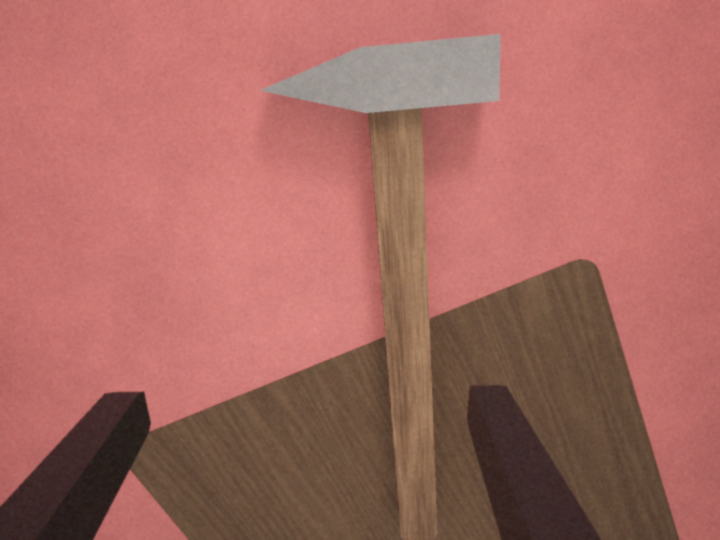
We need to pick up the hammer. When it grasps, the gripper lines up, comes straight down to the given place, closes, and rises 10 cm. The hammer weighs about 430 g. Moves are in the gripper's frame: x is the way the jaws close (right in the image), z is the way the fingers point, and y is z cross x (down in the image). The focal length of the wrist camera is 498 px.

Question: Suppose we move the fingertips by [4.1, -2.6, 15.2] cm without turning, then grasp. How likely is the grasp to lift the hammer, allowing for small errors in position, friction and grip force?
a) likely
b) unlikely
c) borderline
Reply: a

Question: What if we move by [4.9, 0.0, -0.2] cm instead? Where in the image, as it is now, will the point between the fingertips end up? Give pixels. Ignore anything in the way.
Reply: [566, 404]

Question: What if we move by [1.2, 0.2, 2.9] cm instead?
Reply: [367, 335]

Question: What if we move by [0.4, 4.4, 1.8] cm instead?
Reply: [337, 499]
